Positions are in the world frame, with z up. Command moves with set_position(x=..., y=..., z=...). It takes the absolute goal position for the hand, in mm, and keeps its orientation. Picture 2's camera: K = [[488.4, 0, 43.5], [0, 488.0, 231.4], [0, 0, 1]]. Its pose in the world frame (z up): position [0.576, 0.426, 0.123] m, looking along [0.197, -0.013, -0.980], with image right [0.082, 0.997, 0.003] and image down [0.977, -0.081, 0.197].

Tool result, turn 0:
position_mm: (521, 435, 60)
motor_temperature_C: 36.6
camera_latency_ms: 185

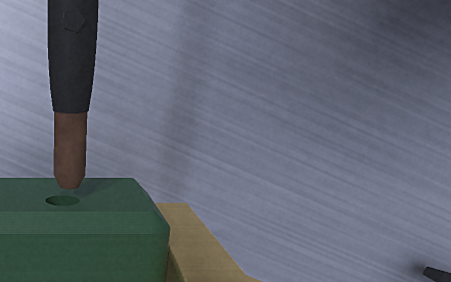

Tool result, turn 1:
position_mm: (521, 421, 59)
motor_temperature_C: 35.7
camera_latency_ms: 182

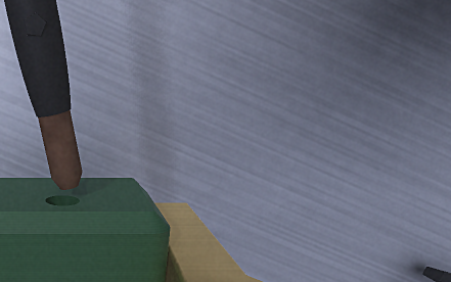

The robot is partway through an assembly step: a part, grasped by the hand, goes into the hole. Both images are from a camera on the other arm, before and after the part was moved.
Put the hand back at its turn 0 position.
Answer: set_position(x=521, y=435, z=60)
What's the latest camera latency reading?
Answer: 182 ms
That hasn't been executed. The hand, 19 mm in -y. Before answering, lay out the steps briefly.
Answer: Now at (521, 421, 59)
Move by (0, -19, 0)
x: 521 + 0 = 521
y: 421 - 19 = 402
z: 59 + 0 = 59
Answer: set_position(x=521, y=402, z=59)
